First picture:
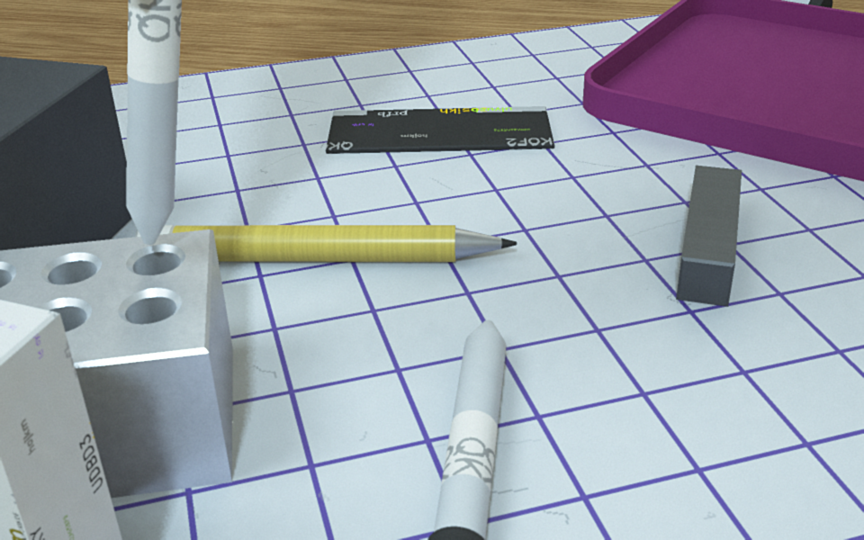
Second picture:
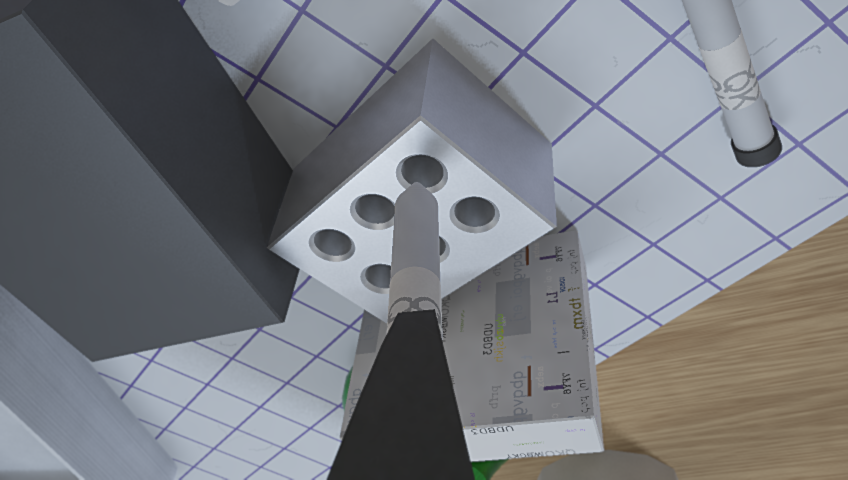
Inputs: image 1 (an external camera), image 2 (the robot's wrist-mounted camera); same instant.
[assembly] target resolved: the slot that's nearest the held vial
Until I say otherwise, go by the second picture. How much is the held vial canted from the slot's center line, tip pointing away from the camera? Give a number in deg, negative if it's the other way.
10
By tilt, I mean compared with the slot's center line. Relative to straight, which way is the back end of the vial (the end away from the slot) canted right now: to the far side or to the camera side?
Camera side
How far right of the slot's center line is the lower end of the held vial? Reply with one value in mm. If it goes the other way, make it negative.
-1
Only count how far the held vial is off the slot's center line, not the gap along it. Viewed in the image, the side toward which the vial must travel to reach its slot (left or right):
Right
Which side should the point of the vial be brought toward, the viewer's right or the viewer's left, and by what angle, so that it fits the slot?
The viewer's right, 4°
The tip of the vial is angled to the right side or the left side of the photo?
It is angled to the left side.
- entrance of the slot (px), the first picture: (155, 259)
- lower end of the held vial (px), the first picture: (149, 242)
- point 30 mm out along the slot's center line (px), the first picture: (132, 147)
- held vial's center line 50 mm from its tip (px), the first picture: (154, 38)
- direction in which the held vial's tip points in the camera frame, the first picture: [-0.15, 0.87, 0.47]
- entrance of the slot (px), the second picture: (421, 174)
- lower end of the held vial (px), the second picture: (416, 186)
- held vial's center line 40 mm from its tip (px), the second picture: (415, 282)
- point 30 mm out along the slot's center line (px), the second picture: (410, 256)
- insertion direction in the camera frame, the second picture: [0.09, -0.70, 0.71]
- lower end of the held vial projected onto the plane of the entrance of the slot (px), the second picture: (418, 175)
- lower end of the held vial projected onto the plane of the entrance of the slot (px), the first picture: (152, 258)
